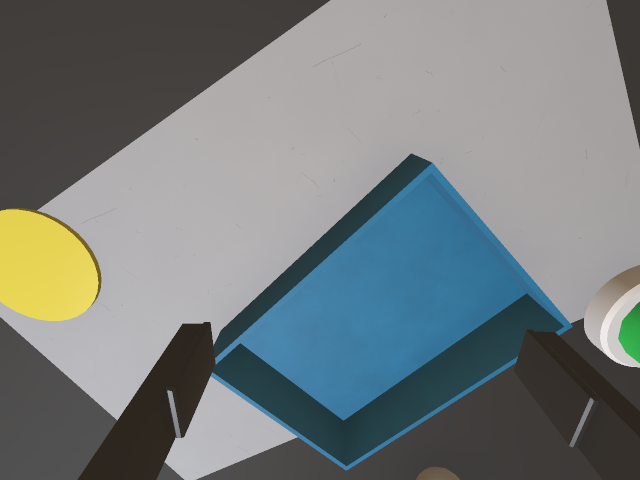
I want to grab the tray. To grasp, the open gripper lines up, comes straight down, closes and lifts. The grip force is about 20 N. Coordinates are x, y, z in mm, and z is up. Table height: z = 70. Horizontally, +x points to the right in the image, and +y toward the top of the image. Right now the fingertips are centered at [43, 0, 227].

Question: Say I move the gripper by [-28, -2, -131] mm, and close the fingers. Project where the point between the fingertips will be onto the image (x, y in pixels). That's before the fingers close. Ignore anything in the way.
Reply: [299, 215]

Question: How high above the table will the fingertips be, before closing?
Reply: 26 mm

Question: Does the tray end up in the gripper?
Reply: No

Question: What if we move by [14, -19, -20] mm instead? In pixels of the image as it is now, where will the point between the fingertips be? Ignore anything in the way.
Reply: [396, 353]

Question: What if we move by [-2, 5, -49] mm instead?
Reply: [347, 257]
